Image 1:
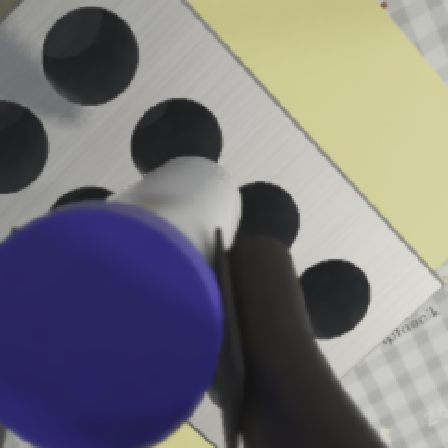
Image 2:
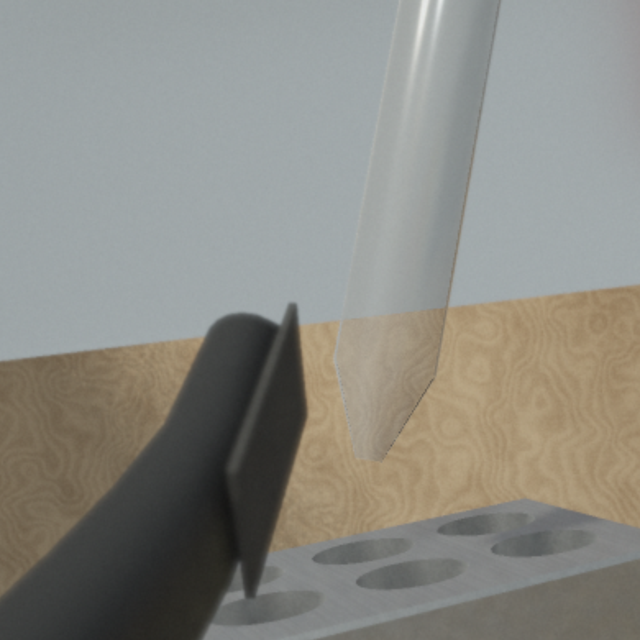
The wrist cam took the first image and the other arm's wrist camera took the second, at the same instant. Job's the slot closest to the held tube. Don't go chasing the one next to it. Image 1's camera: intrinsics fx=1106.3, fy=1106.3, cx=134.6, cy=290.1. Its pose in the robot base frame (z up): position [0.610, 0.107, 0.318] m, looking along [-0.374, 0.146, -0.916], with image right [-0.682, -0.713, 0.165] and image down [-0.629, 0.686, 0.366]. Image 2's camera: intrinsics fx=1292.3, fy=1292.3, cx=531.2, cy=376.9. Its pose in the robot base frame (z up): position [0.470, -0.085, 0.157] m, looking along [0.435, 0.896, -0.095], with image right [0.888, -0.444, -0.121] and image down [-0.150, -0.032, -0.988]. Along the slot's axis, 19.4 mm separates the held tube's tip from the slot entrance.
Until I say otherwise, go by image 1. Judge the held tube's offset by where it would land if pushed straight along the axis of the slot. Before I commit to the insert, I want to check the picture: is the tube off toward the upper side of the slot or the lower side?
It's off toward the lower side in the picture.
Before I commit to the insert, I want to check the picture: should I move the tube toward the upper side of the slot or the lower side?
Move it toward the upper side in the picture.
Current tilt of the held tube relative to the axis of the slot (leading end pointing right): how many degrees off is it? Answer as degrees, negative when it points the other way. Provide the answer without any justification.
17
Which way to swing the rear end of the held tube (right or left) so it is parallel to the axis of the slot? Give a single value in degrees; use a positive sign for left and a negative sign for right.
-17
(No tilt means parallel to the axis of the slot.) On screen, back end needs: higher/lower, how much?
Lower, 12°
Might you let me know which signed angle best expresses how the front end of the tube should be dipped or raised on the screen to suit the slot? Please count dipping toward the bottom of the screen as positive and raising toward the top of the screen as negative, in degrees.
-12°
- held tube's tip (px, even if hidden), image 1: x=197, y=198
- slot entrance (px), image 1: x=177, y=144
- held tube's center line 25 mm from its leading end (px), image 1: x=185, y=212
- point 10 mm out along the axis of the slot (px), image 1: x=187, y=157
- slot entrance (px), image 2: x=412, y=573
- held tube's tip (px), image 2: x=368, y=460
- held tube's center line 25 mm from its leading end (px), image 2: x=394, y=312
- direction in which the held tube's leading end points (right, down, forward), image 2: [-0.16, 0.98, -0.12]
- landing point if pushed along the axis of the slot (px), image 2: x=384, y=574
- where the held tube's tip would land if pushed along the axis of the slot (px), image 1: x=176, y=170
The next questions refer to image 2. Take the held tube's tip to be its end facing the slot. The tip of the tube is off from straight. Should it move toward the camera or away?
away
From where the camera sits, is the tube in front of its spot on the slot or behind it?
behind
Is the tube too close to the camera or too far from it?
Too far
